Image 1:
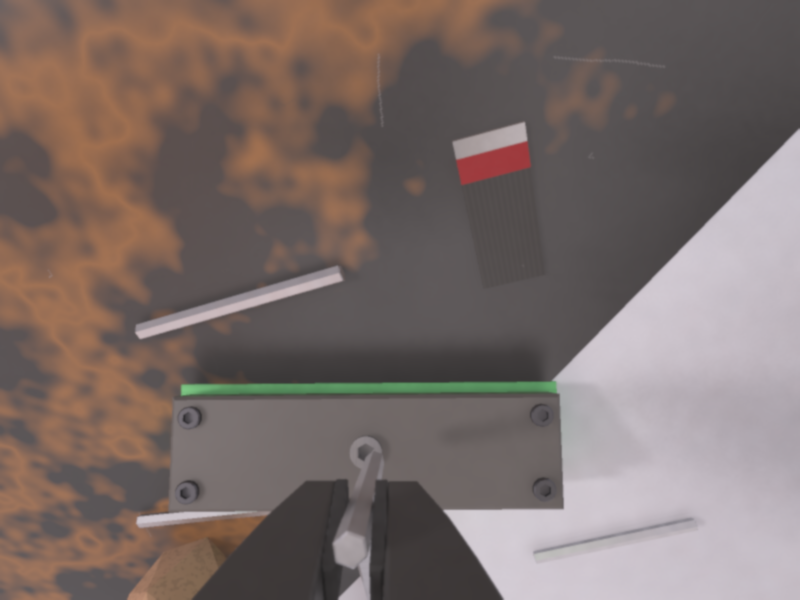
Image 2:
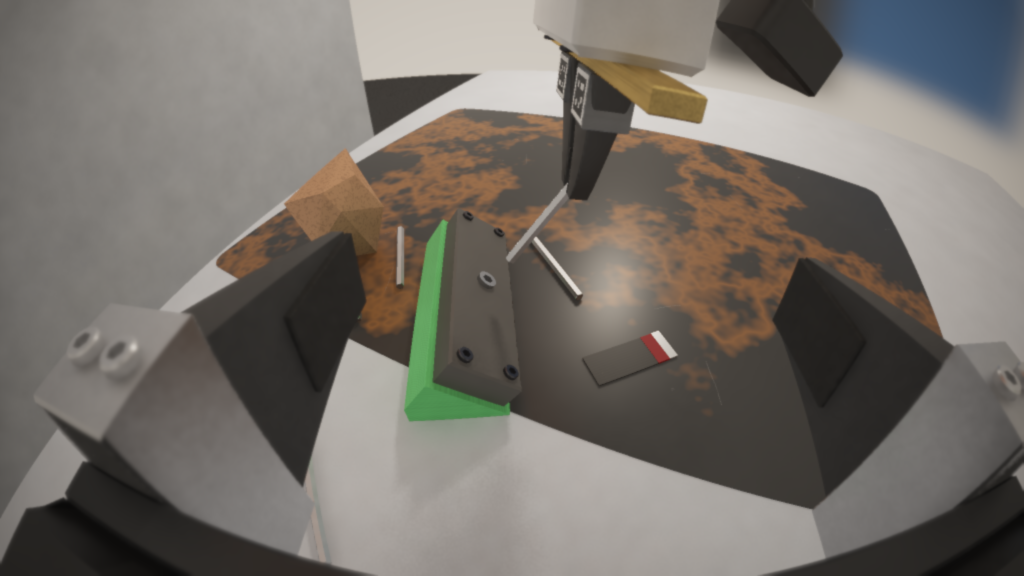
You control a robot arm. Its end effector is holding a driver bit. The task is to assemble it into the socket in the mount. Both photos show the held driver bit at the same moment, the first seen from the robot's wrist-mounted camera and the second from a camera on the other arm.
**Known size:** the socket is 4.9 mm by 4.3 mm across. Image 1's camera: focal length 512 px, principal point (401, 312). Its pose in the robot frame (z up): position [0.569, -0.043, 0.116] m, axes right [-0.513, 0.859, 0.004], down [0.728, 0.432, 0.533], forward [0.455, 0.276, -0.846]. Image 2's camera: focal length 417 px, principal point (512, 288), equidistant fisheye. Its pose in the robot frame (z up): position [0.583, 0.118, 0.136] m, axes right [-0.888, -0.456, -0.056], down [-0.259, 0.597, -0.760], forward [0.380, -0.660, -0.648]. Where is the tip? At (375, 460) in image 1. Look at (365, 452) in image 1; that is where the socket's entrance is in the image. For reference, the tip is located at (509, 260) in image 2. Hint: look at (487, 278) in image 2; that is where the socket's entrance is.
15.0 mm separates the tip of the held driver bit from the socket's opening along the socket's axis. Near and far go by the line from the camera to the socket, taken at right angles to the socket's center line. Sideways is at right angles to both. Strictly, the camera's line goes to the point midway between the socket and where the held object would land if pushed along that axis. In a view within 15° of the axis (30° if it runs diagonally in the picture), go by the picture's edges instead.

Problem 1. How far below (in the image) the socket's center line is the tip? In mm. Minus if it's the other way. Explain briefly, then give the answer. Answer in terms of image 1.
Tip at (375, 460), socket at (365, 452)
Gap along the axis ≈ 15.0 mm
Pushed straight in, it lands at (378, 449)
Its miss has a component of 3.5 px up in the image
Scale that way ≈ 3.92 px/mm
Offset = 3.5 / 3.92 = 0.9 mm
Final answer: -0.9

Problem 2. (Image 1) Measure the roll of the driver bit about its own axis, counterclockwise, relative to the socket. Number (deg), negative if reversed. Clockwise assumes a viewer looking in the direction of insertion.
+10

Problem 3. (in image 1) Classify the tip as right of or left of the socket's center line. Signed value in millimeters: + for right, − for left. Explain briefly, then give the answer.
Tip at (375, 460), socket at (365, 452)
Gap along the axis ≈ 15.0 mm
Pushed straight in, it lands at (378, 449)
Its miss has a component of 12.4 px right
Scale that way ≈ 3.83 px/mm
Offset = 12.4 / 3.83 = 3.2 mm
Final answer: +3.2

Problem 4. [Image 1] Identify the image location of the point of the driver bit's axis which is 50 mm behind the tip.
(356, 528)

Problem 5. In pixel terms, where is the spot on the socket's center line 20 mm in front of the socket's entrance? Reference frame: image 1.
(359, 468)

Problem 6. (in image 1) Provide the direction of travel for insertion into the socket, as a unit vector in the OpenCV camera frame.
[0.00, 0.10, 0.99]

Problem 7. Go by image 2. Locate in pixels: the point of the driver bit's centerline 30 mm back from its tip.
(554, 206)

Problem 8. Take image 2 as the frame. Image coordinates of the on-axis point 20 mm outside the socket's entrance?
(514, 246)

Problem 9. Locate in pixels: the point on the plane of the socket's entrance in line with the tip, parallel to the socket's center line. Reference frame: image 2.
(489, 284)

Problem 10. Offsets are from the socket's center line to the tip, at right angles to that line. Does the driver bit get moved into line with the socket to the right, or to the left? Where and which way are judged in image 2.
left

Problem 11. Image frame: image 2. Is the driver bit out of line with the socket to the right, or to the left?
right
